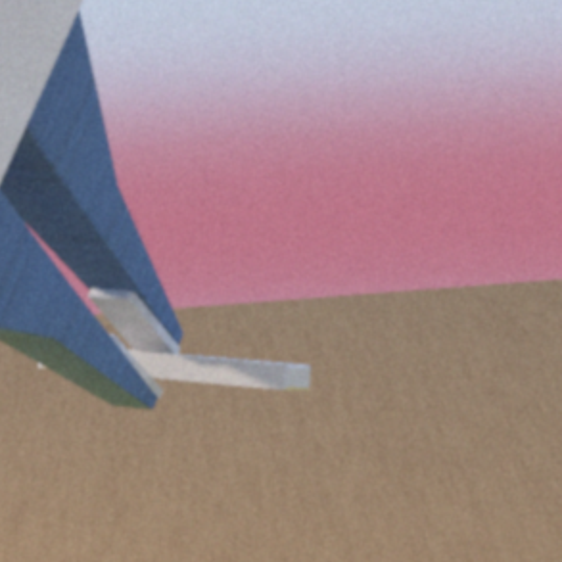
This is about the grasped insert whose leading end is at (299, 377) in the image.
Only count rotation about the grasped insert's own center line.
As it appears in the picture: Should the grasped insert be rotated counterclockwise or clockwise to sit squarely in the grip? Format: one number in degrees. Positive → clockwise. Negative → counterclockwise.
31
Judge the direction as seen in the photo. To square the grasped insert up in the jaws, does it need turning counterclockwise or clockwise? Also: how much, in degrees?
Clockwise, 31°
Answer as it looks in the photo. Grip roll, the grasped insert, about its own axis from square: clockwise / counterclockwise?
Counterclockwise
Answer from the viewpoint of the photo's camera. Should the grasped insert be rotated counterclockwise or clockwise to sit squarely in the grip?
Clockwise
